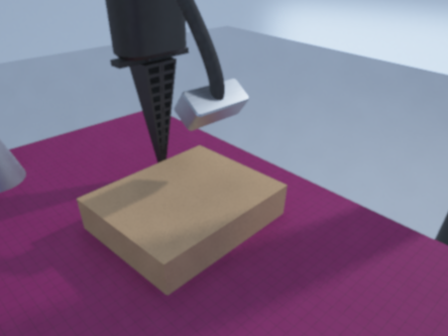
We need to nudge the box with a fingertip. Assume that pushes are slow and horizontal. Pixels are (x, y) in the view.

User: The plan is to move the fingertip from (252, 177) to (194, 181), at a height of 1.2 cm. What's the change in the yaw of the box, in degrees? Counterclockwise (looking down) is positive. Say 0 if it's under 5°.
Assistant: 19
